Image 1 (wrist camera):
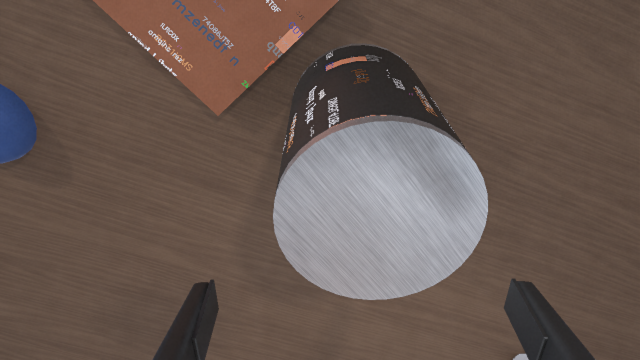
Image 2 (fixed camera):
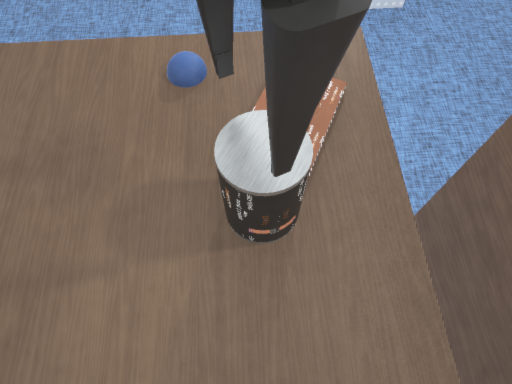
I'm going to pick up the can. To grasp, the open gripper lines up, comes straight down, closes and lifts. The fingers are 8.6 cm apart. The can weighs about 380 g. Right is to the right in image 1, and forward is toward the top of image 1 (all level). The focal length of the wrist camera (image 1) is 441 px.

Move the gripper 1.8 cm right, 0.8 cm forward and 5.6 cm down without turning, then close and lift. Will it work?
No.

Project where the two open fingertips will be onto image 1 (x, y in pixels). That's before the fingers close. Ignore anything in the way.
(287, 180) and (504, 179)

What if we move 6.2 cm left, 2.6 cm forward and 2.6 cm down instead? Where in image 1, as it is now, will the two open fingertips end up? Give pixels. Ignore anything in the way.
(30, 173) and (298, 172)

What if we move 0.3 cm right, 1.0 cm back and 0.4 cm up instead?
(228, 326) and (515, 325)

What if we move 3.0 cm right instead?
(316, 294) and (607, 293)

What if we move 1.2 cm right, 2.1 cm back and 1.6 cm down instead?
(266, 305) and (511, 304)

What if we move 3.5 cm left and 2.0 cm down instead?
(125, 251) and (380, 250)
